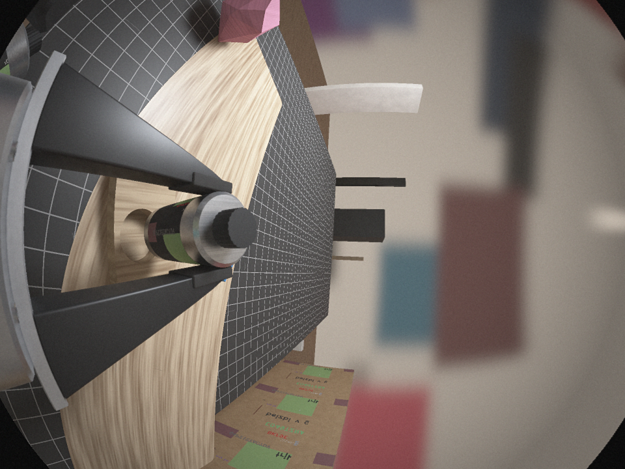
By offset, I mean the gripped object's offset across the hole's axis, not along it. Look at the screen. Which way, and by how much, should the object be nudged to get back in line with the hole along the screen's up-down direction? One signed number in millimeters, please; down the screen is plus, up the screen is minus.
+3.2 mm
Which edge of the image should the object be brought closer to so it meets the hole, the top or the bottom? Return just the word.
bottom
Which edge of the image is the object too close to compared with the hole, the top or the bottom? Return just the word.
top
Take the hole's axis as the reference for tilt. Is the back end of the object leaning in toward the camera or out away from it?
toward
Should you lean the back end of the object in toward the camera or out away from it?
away
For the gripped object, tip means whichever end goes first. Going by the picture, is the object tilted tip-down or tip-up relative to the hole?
tip-down
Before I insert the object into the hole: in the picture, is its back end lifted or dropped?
Lifted
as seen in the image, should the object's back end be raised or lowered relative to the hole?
it should be lowered.
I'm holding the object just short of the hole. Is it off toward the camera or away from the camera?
It's off away from the camera.
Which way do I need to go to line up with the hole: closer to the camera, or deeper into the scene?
Closer to the camera.
